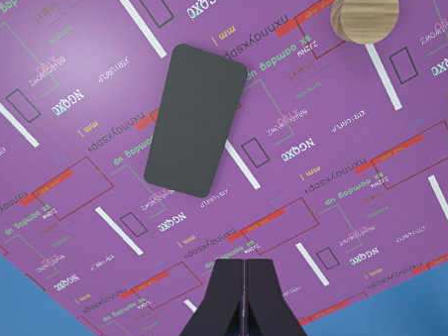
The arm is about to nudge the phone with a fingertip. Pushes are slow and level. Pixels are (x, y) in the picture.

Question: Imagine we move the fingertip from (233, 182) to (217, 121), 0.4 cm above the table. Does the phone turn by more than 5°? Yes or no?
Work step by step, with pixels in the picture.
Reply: In the picture, it goes mostly up.
The center of mass is at (193, 127).
The push's line passes right of the center of mass.
Pushing up, right of the center of mass, turns it counterclockwise.
Answer: Yes
